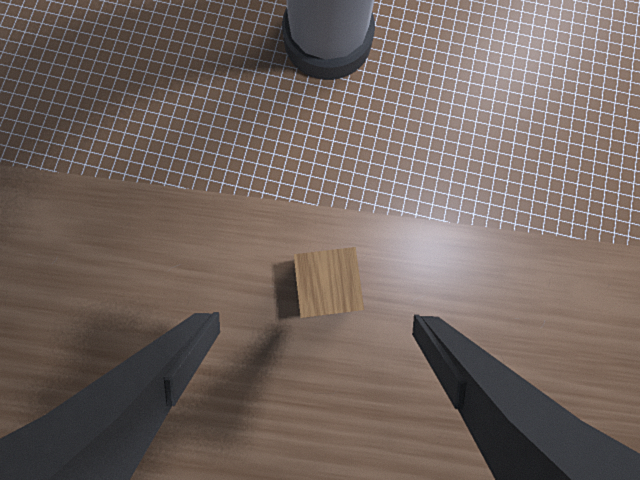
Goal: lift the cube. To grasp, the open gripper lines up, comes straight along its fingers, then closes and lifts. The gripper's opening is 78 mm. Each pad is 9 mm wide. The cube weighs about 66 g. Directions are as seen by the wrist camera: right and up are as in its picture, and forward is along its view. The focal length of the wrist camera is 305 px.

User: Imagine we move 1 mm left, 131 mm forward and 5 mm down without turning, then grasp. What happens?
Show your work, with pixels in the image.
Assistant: Open fingertips: (270, 286) and (363, 287)
Their height above the table: 23 mm
Way in: clear.
The fingers overlap it by 28 mm from their tips.
Width at the pads: 47 mm
Once gripped, the pads press on it head-on.
Weight: about 66 g
Center of mass: (327, 281)
The pads can hold that.
Answer: It's held firmly, and lifts cleanly.

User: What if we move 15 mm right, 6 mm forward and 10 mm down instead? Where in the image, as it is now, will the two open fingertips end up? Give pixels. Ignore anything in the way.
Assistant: (261, 342) and (445, 344)

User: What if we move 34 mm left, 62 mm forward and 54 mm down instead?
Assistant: (197, 384) and (325, 385)
